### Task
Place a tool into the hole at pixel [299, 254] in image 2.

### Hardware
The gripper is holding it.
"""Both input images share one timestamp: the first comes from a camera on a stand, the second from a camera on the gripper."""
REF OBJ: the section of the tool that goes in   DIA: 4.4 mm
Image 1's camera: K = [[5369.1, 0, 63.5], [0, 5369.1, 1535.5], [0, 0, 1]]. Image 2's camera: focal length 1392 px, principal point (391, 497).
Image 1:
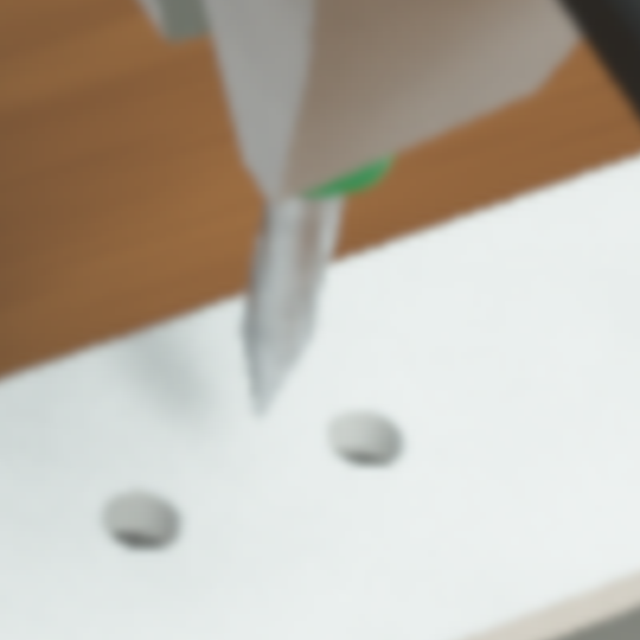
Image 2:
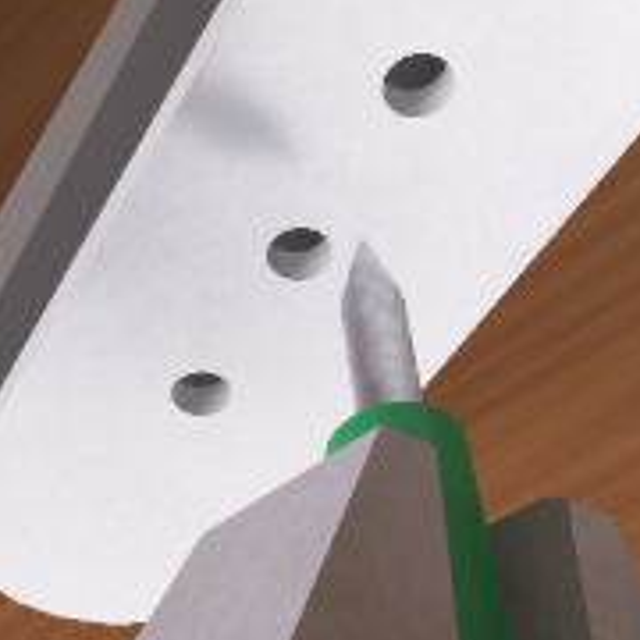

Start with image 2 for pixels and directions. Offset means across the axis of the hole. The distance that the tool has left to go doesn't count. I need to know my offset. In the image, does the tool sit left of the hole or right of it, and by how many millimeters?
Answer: Right of it, 5 mm
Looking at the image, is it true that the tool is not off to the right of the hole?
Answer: No
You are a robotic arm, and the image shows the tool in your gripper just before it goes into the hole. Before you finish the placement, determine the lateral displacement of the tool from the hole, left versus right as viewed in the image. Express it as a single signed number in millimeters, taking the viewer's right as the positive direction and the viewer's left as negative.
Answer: +5 mm
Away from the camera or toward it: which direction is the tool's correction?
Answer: Away from the camera.
